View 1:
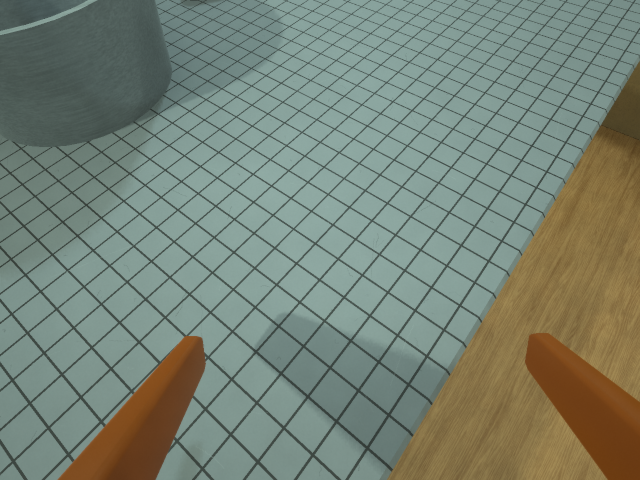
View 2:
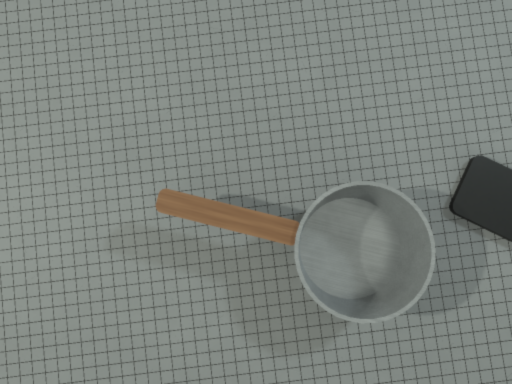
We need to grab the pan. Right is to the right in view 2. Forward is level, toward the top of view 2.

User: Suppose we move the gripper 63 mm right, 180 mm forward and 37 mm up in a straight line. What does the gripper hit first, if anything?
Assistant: The pan
